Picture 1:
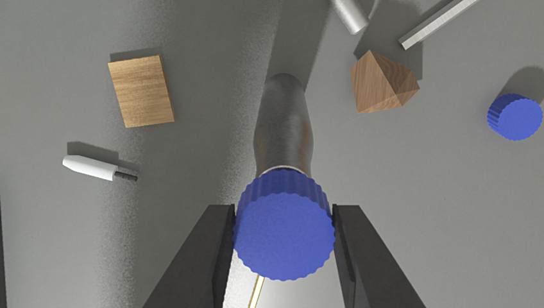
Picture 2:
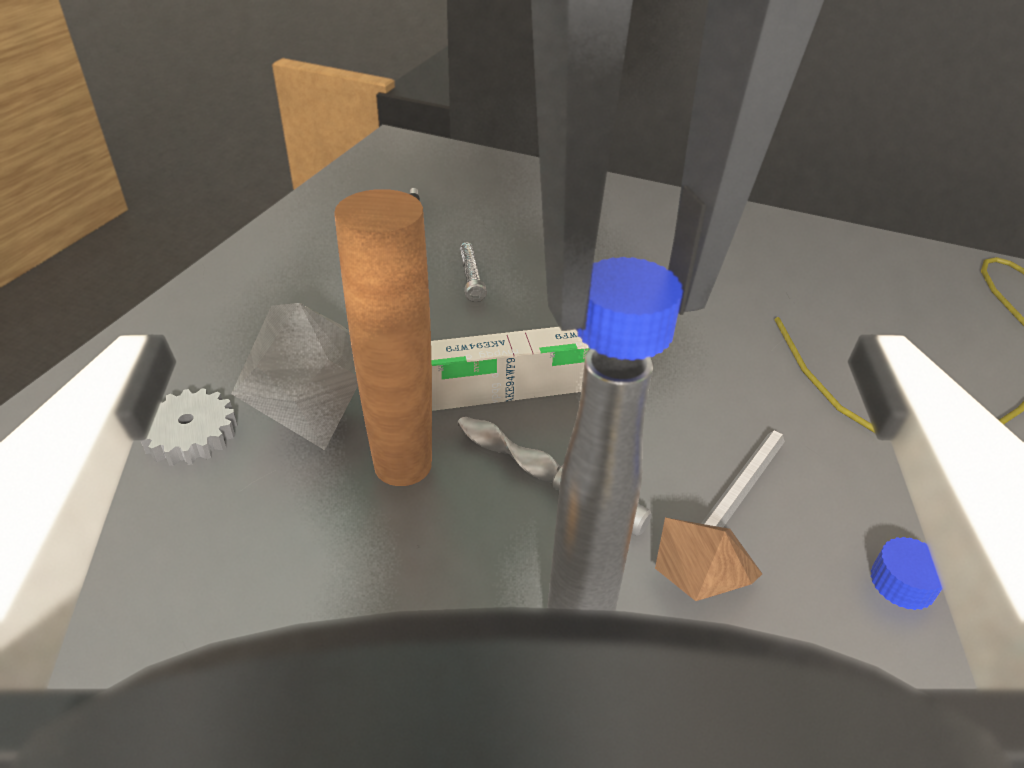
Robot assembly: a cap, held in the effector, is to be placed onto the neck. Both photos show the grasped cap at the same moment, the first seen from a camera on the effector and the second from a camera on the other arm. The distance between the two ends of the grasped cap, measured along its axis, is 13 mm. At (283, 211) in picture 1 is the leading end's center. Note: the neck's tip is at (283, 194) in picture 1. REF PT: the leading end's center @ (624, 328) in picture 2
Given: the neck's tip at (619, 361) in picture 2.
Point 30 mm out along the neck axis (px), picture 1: (283, 253)
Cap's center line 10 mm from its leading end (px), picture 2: (629, 295)
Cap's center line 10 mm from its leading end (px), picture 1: (283, 231)
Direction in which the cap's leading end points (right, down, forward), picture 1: [0.03, -0.36, 0.93]
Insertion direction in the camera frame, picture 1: [0.02, -0.36, 0.93]
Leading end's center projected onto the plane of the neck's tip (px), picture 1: (283, 193)
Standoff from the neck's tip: 10.6 mm
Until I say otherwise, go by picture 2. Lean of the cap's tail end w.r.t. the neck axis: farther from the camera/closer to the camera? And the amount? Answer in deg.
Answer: 0.0°
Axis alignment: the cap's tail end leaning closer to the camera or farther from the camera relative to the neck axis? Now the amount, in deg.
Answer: 0.0°
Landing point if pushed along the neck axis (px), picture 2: (619, 361)
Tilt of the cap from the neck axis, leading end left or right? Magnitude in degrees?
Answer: 0.1° right
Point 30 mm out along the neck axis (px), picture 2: (634, 263)
